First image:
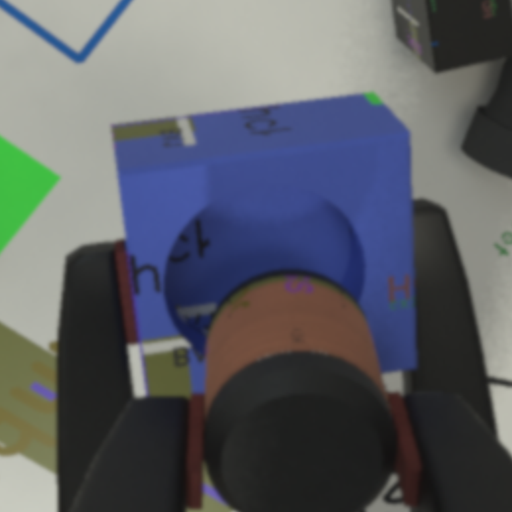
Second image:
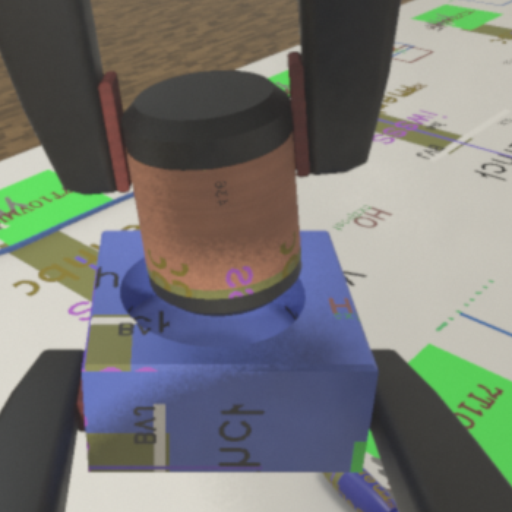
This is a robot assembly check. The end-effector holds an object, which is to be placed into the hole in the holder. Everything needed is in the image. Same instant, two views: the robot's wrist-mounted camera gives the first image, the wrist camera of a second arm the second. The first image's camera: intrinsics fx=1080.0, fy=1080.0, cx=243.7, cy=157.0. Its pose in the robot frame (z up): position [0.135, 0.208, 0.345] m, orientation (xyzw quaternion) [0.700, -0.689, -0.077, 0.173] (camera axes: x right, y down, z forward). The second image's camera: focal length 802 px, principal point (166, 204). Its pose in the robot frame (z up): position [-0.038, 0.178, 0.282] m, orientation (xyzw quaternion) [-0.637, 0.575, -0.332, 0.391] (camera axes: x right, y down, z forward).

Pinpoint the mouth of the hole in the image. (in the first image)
(265, 280)
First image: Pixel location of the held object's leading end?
(287, 334)
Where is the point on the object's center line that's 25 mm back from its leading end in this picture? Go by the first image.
(299, 442)
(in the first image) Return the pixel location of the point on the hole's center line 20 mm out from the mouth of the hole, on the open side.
(294, 352)
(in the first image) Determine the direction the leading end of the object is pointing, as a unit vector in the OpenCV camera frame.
[-0.02, -0.34, 0.94]
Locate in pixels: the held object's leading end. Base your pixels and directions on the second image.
(226, 279)
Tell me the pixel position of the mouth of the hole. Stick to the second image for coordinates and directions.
(212, 289)
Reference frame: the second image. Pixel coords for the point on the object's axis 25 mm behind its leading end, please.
(206, 121)
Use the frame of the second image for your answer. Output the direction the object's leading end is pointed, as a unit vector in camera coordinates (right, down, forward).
[0.14, 0.88, 0.45]
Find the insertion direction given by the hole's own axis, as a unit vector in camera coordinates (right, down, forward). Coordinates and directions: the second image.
[0.00, 0.88, 0.47]
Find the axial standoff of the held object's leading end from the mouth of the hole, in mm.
6 mm
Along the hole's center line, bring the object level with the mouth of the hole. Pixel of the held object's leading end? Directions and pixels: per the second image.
(224, 311)
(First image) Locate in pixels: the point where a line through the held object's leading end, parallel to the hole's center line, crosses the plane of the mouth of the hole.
(279, 315)
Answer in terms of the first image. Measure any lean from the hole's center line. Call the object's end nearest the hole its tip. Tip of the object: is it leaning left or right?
Right.
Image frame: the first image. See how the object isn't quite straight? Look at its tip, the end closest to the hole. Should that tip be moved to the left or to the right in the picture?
Left
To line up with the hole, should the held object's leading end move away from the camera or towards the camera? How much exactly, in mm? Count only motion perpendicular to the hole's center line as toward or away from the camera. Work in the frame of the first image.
towards, 6 mm
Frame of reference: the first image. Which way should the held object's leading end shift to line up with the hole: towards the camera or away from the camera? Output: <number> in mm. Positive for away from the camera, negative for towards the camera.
-6
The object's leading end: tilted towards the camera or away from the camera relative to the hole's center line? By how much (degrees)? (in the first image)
away, 2.8°
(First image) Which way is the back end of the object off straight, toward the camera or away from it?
Toward the camera, by 2.8°.
